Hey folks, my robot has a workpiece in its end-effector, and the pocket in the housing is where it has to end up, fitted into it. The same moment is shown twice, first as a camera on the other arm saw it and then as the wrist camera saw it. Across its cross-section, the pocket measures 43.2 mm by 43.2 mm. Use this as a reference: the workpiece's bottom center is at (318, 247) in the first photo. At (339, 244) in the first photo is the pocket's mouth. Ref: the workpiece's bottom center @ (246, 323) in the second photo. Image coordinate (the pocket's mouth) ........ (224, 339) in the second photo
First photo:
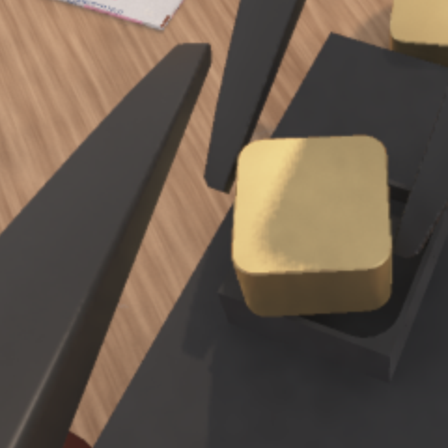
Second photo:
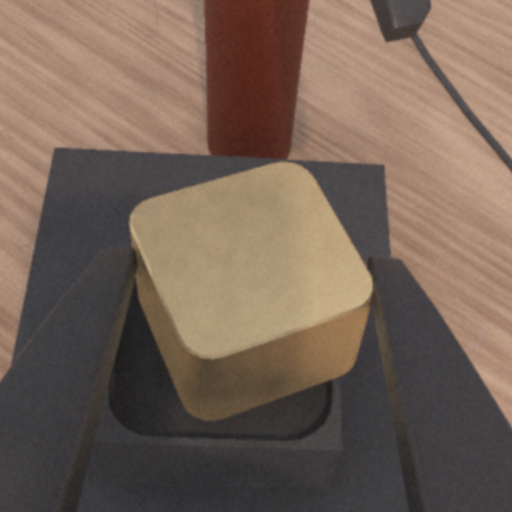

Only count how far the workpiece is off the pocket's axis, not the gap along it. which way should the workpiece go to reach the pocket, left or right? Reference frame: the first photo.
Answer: right
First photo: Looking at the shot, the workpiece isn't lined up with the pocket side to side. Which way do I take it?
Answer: Right
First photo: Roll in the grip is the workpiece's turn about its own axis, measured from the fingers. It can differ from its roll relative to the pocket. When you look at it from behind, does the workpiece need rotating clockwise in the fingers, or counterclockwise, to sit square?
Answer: clockwise
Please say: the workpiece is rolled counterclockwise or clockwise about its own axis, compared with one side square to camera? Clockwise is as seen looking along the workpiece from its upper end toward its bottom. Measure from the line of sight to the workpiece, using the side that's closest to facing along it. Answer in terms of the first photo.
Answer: Clockwise
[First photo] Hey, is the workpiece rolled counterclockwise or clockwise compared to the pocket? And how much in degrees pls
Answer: Counterclockwise, 24°
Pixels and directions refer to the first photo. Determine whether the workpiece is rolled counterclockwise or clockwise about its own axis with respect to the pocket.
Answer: Counterclockwise
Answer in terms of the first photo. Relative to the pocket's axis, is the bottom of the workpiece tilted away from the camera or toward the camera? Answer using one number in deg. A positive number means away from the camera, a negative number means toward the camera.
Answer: 0
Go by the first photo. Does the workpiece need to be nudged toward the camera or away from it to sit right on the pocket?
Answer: Away from it
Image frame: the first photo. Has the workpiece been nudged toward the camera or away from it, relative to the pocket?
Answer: Toward it
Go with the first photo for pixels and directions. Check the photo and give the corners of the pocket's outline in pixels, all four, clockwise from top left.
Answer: (298, 153), (444, 202), (386, 348), (225, 289)
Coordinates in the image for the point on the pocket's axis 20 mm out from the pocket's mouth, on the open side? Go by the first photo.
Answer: (335, 206)
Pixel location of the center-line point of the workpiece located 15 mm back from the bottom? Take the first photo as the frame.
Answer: (314, 219)
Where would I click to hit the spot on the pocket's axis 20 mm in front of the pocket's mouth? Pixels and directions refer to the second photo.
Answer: (225, 283)
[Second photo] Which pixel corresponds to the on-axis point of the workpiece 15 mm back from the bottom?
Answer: (248, 280)
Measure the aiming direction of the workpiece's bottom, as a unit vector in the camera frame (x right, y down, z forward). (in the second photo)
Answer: [-0.07, 0.55, 0.83]
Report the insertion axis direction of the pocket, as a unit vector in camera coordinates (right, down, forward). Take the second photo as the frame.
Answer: [-0.07, 0.55, 0.83]
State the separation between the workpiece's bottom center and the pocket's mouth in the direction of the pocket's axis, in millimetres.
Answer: 1 mm
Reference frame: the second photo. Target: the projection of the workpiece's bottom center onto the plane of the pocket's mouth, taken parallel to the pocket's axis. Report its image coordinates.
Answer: (245, 326)
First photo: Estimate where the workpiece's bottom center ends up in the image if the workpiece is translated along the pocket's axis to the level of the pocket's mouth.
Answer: (319, 249)
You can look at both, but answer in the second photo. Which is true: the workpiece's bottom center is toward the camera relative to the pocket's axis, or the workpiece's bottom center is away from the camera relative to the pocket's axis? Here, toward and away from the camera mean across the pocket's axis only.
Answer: Away
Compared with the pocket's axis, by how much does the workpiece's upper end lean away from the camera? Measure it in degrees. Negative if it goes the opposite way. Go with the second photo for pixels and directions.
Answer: 0
